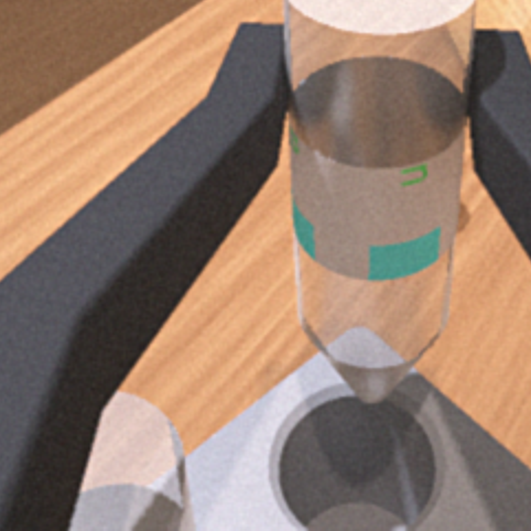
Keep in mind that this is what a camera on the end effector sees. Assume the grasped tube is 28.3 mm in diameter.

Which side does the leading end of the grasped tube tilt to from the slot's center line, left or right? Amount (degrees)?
0°

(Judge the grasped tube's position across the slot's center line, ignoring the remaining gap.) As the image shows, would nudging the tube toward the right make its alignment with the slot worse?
Yes

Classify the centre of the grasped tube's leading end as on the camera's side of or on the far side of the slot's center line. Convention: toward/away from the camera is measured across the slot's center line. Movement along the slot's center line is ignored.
Far side

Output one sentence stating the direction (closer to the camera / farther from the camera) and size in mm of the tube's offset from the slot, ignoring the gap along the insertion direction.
The tube is 10.1 mm farther from the camera.
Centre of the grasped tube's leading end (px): (371, 387)
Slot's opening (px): (357, 459)
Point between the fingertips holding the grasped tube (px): (378, 61)
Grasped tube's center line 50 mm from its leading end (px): (375, 204)
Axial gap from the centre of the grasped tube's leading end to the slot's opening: 0.82 cm
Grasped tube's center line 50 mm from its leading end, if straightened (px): (376, 203)
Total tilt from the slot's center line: 0°
